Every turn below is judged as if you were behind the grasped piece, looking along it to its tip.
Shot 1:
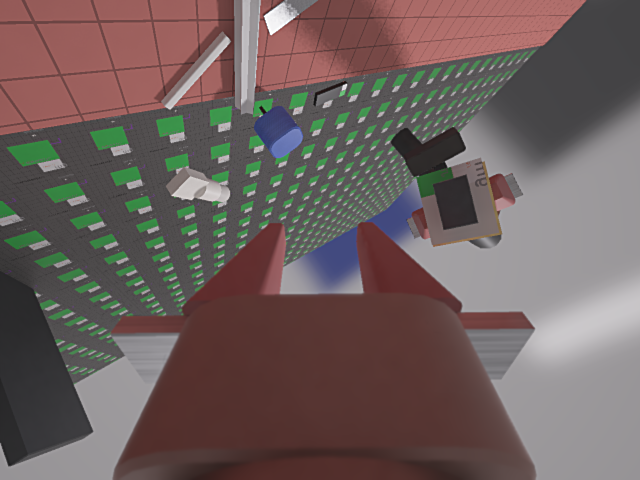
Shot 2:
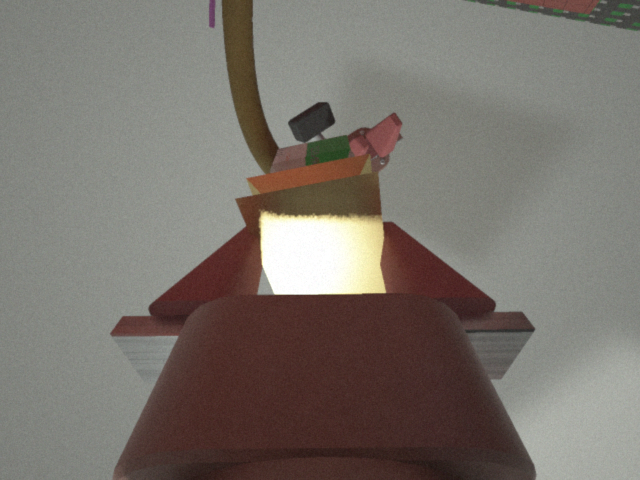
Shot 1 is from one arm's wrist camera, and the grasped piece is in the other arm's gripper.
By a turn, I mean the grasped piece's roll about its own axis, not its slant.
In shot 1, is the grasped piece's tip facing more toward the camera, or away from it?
Toward
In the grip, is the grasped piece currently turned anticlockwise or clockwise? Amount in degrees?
Anticlockwise, 11 deg
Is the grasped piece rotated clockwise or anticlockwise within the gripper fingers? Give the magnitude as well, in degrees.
Anticlockwise, 11 deg
